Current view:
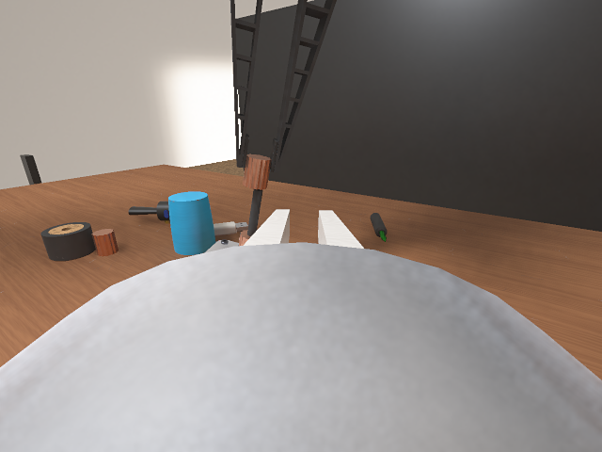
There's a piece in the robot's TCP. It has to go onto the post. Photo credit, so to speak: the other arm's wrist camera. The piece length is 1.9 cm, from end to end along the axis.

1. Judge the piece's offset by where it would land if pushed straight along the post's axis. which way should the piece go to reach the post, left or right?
right

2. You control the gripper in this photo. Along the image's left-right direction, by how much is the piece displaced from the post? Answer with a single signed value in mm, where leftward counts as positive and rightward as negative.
+2.5 mm
